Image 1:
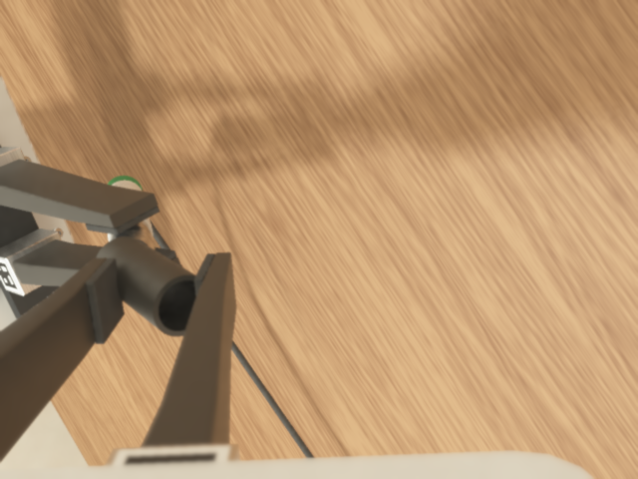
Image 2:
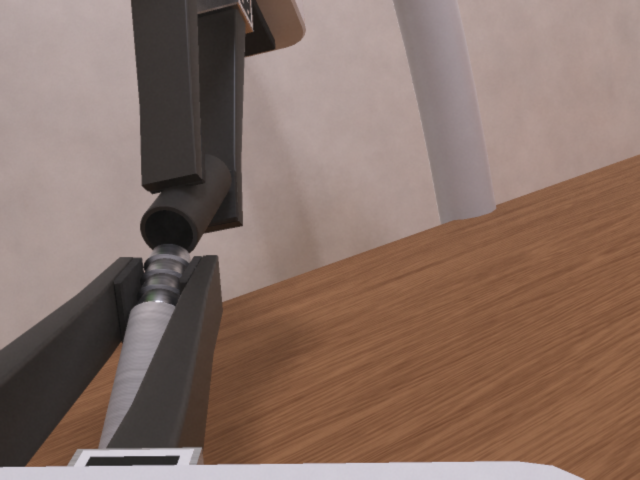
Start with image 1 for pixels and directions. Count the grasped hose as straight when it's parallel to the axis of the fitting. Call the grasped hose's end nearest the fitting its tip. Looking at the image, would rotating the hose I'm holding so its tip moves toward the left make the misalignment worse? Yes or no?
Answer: Yes

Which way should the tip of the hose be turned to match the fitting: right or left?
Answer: Right

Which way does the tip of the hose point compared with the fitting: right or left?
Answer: Left

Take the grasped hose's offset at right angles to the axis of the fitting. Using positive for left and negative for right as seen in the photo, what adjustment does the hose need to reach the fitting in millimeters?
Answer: -3.6 mm

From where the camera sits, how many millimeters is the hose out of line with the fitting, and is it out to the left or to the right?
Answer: 3.6 mm, to the left

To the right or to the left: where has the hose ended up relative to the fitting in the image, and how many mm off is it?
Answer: To the left, 3.6 mm
